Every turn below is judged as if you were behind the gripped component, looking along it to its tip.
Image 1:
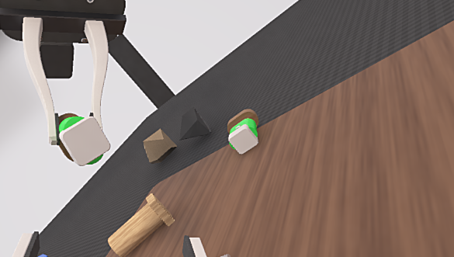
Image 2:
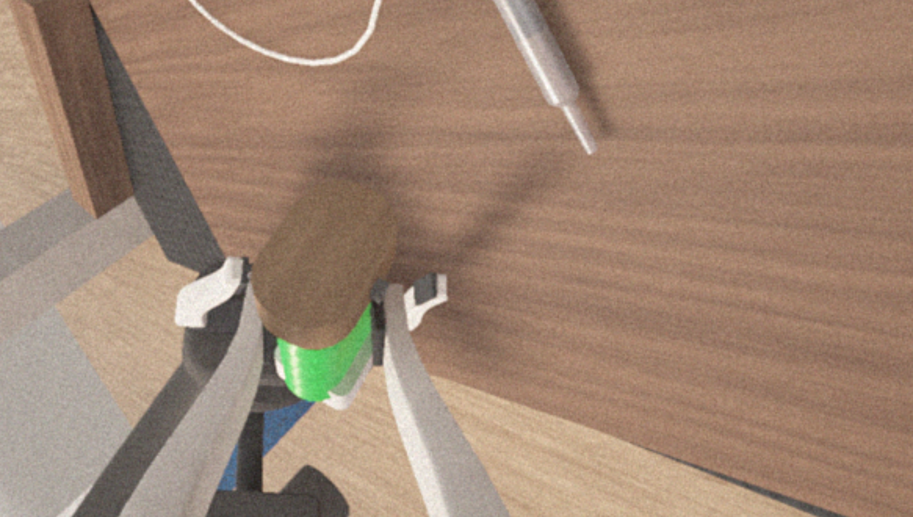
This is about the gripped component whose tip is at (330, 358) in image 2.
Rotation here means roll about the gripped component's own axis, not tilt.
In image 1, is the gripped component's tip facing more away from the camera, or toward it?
toward
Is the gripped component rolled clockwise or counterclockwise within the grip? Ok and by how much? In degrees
clockwise, 29°
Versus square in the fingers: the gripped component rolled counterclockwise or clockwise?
clockwise
